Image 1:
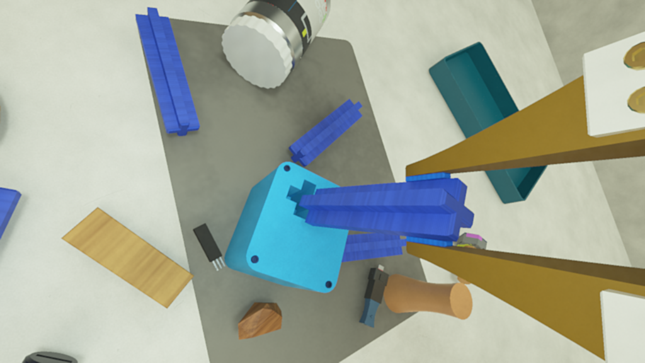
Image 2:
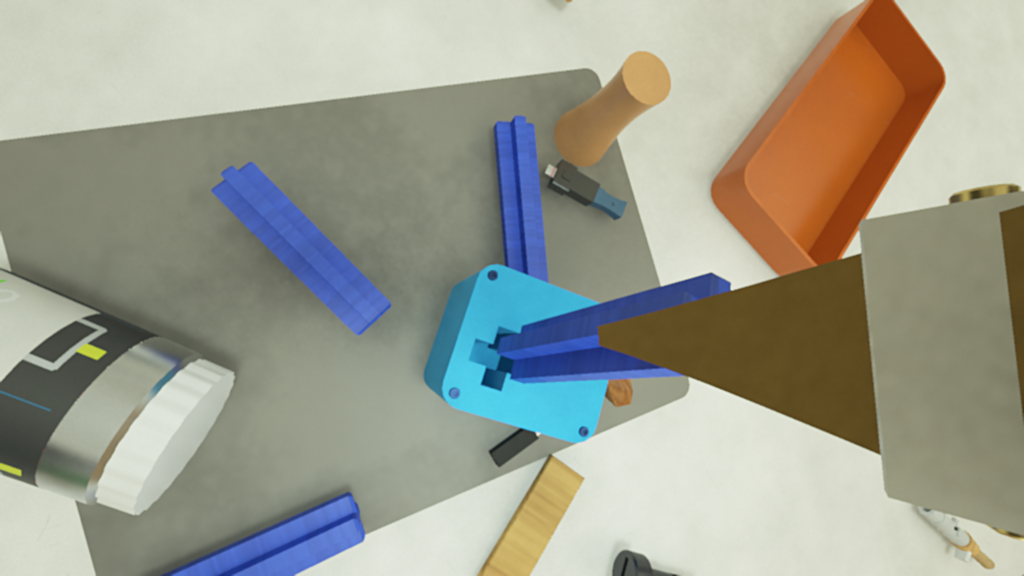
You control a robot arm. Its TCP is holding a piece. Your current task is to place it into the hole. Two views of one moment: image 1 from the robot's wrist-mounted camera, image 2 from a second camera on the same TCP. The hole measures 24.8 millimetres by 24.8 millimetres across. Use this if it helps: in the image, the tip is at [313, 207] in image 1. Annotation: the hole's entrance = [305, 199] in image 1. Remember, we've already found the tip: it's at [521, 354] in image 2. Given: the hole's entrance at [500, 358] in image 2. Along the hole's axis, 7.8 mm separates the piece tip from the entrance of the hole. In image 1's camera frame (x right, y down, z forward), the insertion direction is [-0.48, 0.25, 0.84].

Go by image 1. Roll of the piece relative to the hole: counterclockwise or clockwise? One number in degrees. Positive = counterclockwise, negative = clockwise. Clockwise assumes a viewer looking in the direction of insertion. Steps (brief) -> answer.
Across its tip, its midline runs from [308, 222] to [318, 192]
Matched to the hole, that would run from [308, 222] to [318, 192]
So it's rolled about 0°
Final answer: 0
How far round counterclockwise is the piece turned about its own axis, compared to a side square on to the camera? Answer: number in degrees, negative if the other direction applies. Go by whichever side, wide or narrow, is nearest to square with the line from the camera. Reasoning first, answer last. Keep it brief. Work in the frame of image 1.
Across its tip, its midline runs from [308, 222] to [318, 192]
Square to the camera, that would run from [313, 223] to [313, 191]
So it's rolled about 22° clockwise
Final answer: -22
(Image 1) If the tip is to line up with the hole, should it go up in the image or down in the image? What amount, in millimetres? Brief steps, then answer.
Tip at [313, 207], hole at [305, 199]
Gap along the axis ≈ 7.8 mm
Pushed straight in, it lands at [307, 209]
Its miss has a component of 10.4 px down in the image
Scale that way ≈ 1.57 px/mm
Offset = 10.4 / 1.57 = 6.6 mm
Final answer: 6.6 mm up
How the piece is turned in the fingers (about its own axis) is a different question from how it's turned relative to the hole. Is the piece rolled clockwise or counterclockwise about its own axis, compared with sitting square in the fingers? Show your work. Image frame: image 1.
Across its tip, its midline runs from [308, 222] to [318, 192]
Square in the fingers, that would run from [313, 223] to [313, 191]
So it's rolled about 22° clockwise
Final answer: clockwise
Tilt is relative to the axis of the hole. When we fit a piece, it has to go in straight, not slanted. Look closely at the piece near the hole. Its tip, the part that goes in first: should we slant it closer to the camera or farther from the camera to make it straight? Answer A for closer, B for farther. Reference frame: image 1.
B
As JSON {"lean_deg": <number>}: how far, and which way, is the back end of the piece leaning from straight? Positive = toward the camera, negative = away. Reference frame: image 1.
{"lean_deg": -2}
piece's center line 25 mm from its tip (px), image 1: [339, 207]
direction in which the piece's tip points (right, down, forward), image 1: [-0.58, 0.07, 0.81]
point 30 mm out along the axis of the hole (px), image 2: [525, 362]
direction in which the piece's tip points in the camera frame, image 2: [-0.45, 0.21, 0.87]
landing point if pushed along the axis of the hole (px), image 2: [515, 353]
